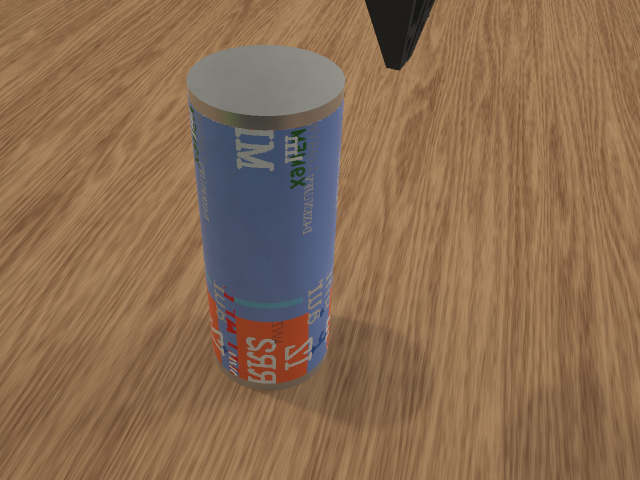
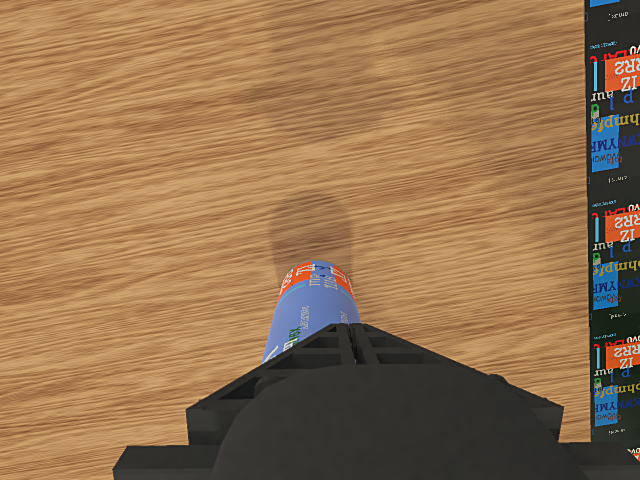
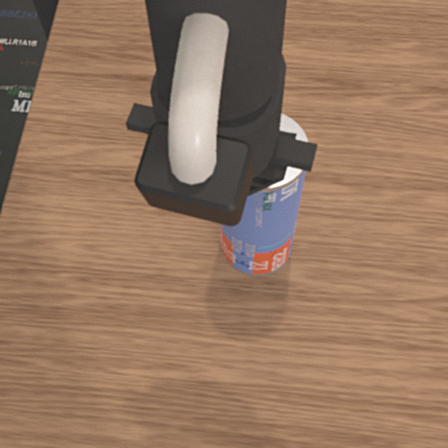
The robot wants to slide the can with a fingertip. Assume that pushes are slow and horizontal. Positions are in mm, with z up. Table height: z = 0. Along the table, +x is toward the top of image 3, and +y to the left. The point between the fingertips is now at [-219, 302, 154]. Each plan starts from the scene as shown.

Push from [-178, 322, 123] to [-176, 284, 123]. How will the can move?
It starts to tip over.

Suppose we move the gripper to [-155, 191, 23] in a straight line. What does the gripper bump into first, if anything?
The can

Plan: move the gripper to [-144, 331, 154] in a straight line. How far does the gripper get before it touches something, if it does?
All the way
